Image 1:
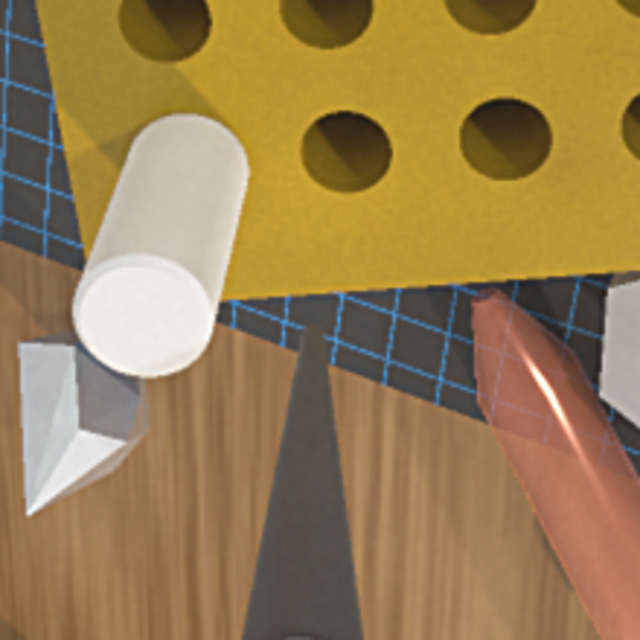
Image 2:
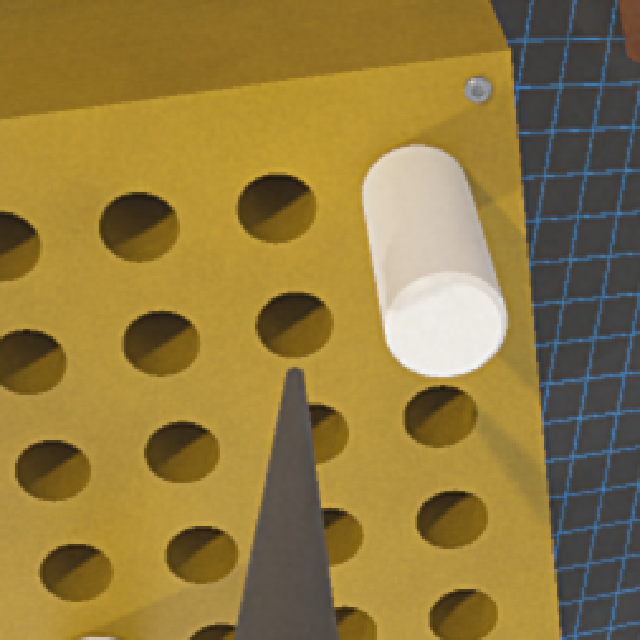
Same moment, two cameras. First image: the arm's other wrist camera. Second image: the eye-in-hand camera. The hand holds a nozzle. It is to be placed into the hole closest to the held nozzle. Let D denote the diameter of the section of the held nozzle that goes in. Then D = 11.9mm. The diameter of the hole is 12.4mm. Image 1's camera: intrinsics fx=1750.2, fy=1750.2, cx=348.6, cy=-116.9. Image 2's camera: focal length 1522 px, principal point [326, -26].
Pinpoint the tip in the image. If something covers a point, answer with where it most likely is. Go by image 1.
[313, 332]
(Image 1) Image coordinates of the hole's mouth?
[346, 152]
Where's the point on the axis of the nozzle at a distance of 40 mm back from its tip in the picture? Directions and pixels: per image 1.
[304, 593]
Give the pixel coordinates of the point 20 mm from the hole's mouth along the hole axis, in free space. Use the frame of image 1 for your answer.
[335, 228]
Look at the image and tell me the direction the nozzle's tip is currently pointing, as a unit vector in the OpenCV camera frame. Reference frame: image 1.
[0.00, -0.34, 0.94]
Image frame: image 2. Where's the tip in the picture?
[295, 375]
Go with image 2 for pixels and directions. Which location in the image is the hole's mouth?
[276, 208]
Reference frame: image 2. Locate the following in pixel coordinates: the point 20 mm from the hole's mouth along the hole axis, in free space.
[281, 279]
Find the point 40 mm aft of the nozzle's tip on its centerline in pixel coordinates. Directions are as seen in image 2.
[287, 603]
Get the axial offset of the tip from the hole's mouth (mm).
42.5 mm
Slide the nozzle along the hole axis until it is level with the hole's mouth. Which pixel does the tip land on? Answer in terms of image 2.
[283, 208]
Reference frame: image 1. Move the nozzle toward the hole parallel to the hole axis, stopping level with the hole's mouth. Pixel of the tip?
[338, 152]
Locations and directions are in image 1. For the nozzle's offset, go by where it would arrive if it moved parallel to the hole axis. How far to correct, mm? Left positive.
-1.0 mm
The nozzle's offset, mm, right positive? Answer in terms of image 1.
-1.0 mm
